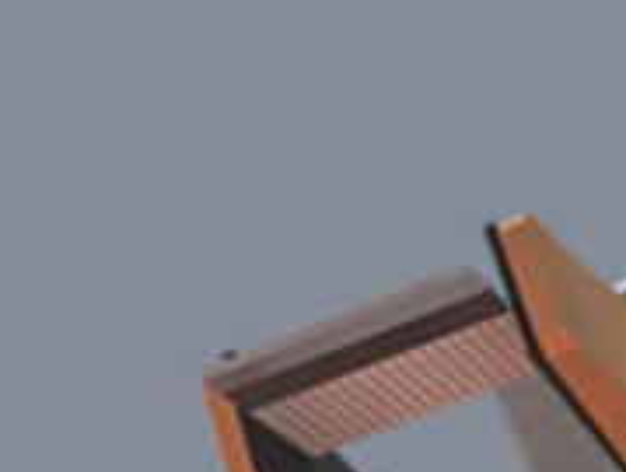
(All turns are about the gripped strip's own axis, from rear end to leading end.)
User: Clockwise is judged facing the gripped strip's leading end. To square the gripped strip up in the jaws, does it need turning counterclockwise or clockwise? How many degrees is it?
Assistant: counterclockwise, 5°
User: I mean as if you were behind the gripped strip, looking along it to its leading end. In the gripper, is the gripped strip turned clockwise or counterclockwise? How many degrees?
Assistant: counterclockwise, 5°
